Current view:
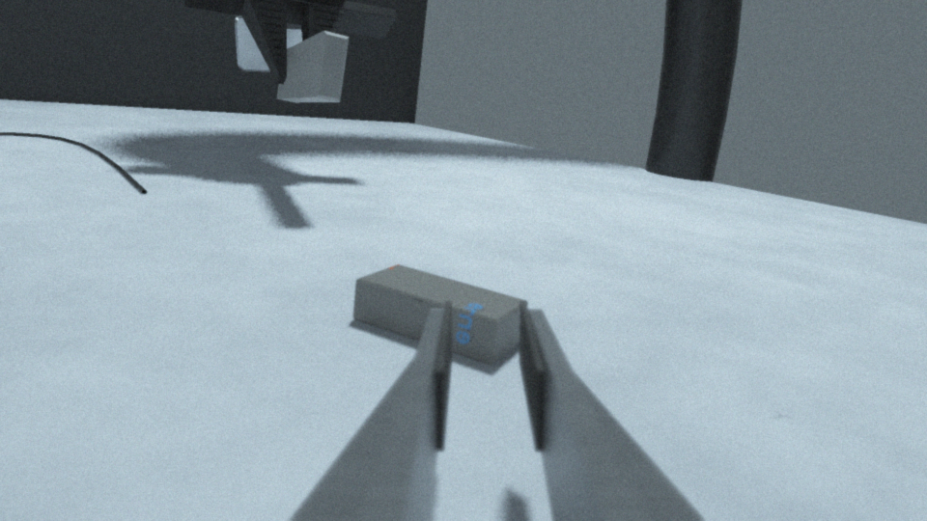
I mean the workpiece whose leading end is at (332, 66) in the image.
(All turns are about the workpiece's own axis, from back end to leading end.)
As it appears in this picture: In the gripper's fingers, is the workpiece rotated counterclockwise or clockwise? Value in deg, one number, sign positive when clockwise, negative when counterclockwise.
5
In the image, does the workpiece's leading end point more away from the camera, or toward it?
Toward
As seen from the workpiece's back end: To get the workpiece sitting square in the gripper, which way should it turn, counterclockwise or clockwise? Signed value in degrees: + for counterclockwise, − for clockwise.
-5
